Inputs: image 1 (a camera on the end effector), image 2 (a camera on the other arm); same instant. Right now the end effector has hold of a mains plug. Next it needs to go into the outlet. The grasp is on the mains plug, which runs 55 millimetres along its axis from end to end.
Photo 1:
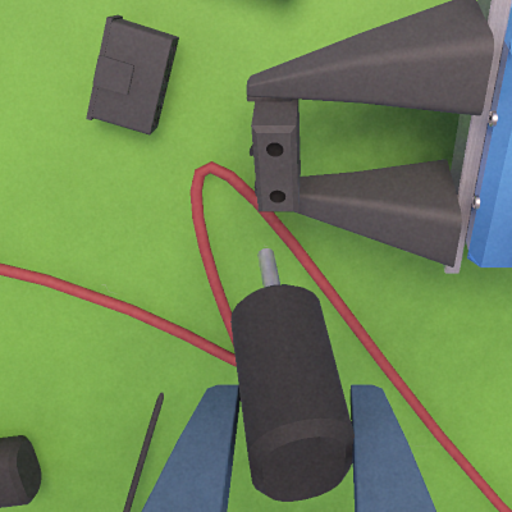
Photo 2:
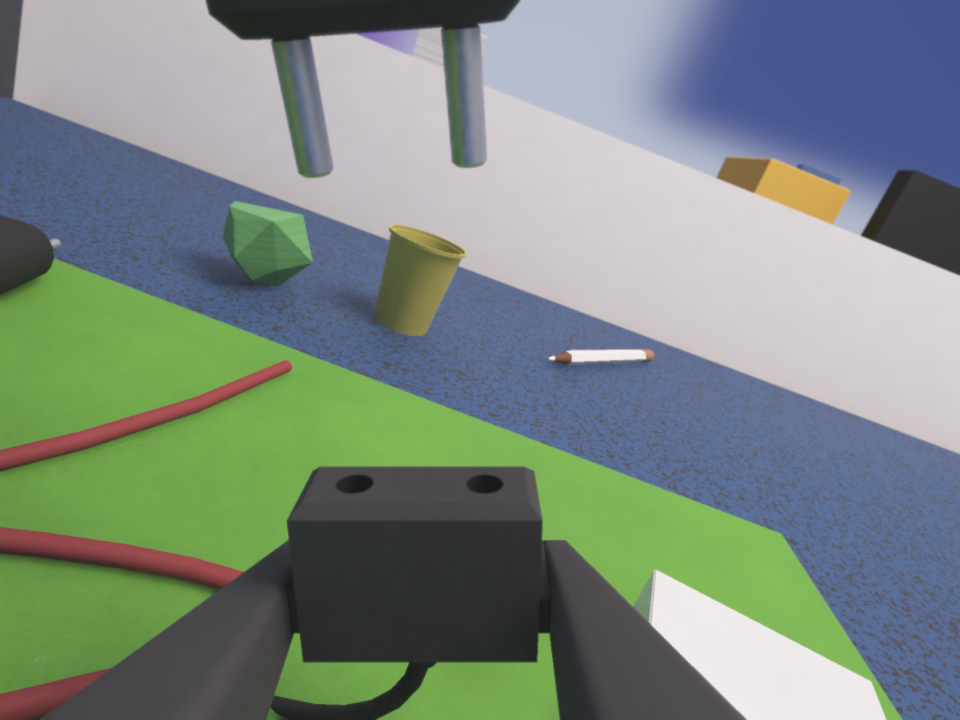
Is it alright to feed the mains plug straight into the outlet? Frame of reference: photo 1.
Not yet. Swing the mains plug's rear end 12° left and 2° towards the camera, pivoting on its tip. Move the mains plug 1.9 mm towards the camera. Then slide it straight in.

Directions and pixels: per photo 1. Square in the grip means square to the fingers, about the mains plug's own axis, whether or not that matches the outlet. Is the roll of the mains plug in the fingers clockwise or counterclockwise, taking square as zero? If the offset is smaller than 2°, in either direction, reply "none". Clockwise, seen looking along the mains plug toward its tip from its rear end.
none

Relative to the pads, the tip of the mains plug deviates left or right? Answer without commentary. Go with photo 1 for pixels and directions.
Left
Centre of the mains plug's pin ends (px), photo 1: [267, 276]
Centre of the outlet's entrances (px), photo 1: [276, 173]
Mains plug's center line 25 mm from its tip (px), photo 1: [282, 352]
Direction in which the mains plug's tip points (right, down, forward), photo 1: [-0.21, -0.67, 0.72]
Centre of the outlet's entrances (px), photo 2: [419, 483]
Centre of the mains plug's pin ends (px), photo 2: [393, 169]
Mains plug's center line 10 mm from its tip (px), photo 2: [381, 81]
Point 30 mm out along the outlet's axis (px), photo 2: [412, 280]
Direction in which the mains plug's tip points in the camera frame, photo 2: [0.06, 0.86, 0.51]
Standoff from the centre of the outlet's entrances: 43.9 mm
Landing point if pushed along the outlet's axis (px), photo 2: [406, 483]
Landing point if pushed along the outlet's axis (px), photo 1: [276, 178]

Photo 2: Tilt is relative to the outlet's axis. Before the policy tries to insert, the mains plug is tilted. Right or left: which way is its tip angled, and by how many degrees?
Right, 5 degrees

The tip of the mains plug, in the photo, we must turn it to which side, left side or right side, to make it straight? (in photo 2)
left
